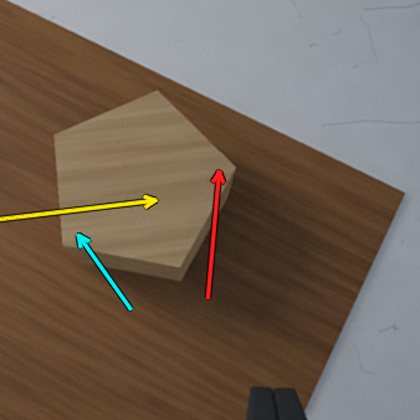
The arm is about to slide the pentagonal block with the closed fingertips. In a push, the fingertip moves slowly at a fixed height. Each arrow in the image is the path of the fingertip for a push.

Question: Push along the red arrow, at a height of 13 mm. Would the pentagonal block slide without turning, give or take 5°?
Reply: No
